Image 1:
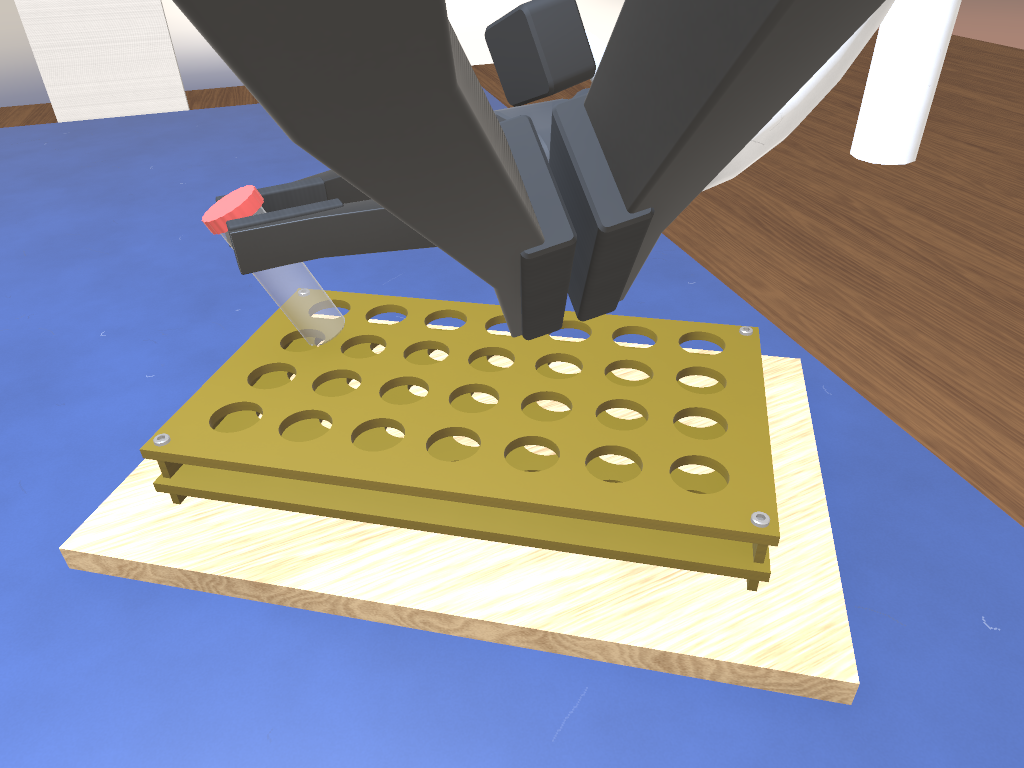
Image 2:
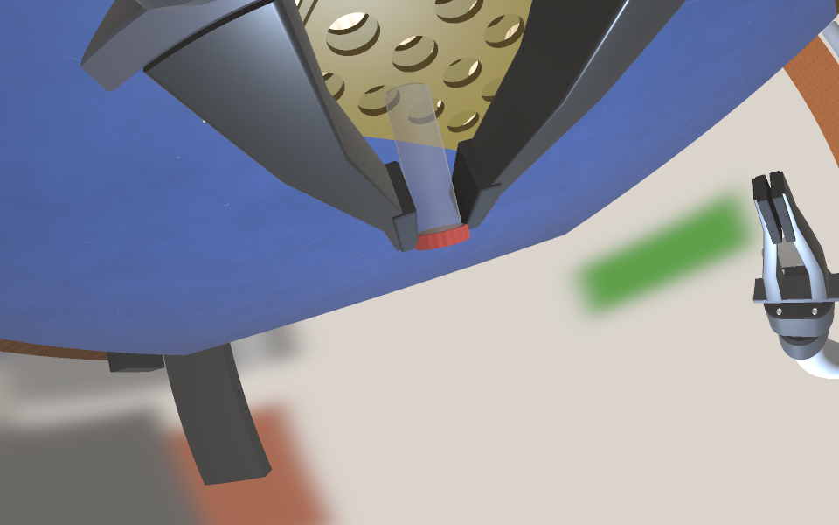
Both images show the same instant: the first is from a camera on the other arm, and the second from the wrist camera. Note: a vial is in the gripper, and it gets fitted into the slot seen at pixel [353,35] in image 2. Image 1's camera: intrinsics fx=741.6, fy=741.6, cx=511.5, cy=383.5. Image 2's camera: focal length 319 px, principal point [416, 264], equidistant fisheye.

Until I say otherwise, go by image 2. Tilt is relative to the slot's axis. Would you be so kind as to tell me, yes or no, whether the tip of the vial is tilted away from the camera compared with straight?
No
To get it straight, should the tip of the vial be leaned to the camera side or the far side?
Lean it 22° to the far side.
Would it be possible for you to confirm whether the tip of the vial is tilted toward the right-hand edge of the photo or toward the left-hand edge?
It is tilted toward the right-hand edge.
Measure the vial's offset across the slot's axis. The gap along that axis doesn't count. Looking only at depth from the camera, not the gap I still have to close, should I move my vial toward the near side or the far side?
Toward the near side.
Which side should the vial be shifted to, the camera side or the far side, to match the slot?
The camera side, 32 mm.
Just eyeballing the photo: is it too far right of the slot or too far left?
It's too far right.
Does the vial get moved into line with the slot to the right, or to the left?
left
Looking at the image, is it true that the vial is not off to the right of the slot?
No
